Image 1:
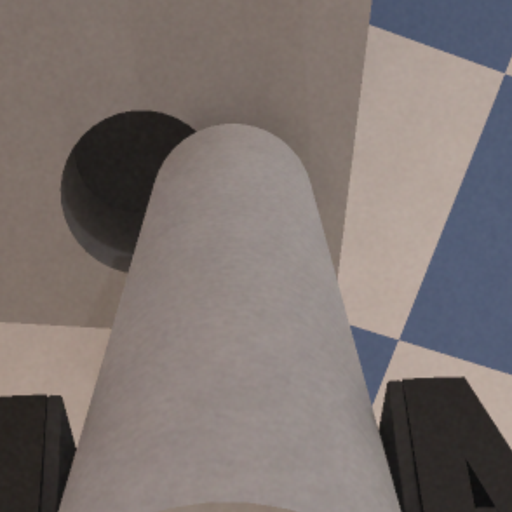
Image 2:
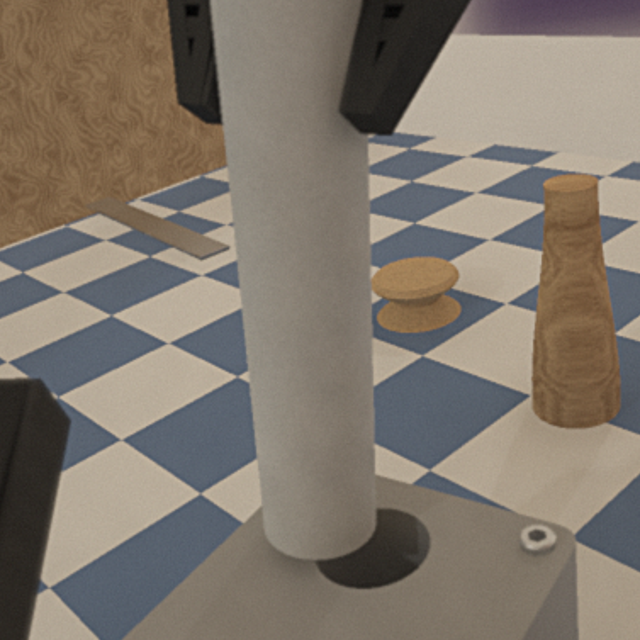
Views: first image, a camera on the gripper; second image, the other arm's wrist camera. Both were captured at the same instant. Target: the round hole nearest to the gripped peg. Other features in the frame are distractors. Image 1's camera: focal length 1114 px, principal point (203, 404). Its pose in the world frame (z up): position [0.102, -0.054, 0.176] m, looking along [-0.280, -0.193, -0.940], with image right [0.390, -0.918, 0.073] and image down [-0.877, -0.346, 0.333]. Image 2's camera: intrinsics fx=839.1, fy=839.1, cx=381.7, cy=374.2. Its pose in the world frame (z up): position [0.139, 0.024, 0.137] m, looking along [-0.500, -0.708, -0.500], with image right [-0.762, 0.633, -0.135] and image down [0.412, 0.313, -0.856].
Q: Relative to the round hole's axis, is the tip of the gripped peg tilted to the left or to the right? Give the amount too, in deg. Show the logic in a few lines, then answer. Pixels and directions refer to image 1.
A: Tip at (232, 205)
50 mm back along its center line: (230, 367)
If it were straight, that would be at (297, 316)
The difference has a component of 65.0 px to the left
At about 13.31 px/mm, that's 65.0 / 13.31 = 4.9 mm
Its tail end leans asin(4.9 / 50) = 6° that way, so its tip points to the right
=> right, 6 degrees
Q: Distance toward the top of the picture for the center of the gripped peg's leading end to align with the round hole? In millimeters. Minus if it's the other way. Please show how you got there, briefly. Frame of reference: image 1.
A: Tip at (232, 205), round hole at (142, 194)
Gap along the axis ≈ 1.3 mm
Pushed straight in, it lands at (231, 203)
Its miss has a component of 10.5 px toward the bottom of the picture
Scale that way ≈ 8.6 px/mm
Offset = 10.5 / 8.6 = 1.2 mm
=> 1.2
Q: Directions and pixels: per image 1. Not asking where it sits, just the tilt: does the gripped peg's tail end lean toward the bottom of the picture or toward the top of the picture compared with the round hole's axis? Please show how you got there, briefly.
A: Tip at (232, 205)
50 mm back along its center line: (230, 367)
If it were straight, that would be at (297, 316)
The difference has a component of 50.3 px toward the bottom of the picture
At about 12.88 px/mm, that's 50.3 / 12.88 = 3.9 mm
Its tail end leans asin(3.9 / 50) = 4° that way, so its tip points toward the top of the picture
=> down
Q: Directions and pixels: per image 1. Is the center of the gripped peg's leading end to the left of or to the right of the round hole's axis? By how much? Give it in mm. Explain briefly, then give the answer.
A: Tip at (232, 205), round hole at (142, 194)
Gap along the axis ≈ 1.3 mm
Pushed straight in, it lands at (231, 203)
Its miss has a component of 88.6 px to the right
Scale that way ≈ 8.55 px/mm
Offset = 88.6 / 8.55 = 10.4 mm
=> right, 10.4 mm
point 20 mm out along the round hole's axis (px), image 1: (146, 225)
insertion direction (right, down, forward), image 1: [-0.07, -0.33, 0.94]
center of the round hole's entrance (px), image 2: (372, 546)
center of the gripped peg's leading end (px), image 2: (320, 522)
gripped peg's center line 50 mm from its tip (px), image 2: (303, 237)
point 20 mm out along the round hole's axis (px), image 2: (353, 445)
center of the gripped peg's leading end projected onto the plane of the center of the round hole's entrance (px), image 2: (321, 527)
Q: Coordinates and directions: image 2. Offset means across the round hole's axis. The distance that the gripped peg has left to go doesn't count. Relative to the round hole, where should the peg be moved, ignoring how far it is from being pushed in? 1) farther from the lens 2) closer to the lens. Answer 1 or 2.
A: 2
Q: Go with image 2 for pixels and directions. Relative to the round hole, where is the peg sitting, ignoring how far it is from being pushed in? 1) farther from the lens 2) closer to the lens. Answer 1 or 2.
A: 1
